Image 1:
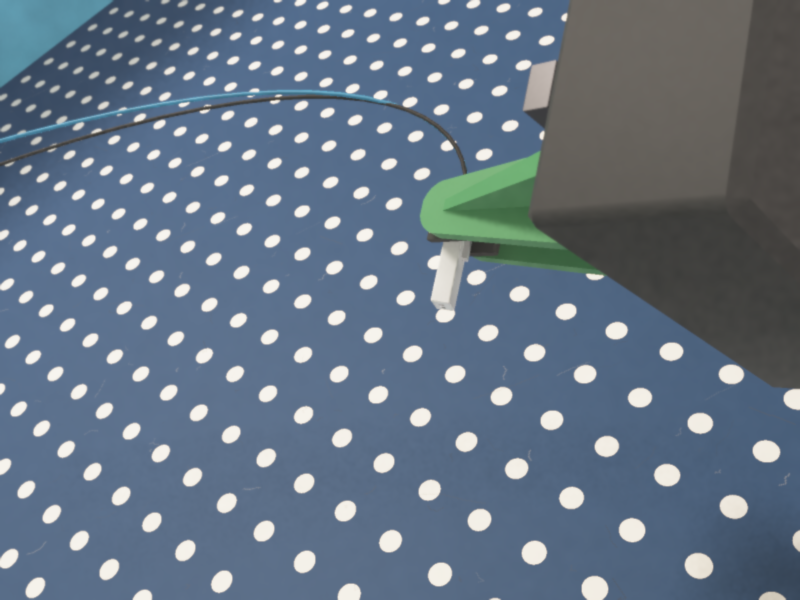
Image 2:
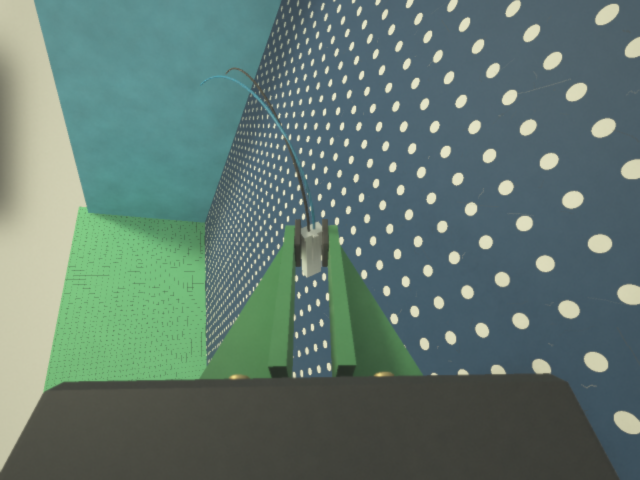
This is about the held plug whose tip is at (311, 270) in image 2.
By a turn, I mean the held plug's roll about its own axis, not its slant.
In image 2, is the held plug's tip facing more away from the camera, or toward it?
Away
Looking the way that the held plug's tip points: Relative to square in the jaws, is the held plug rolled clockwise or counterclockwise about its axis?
Counterclockwise
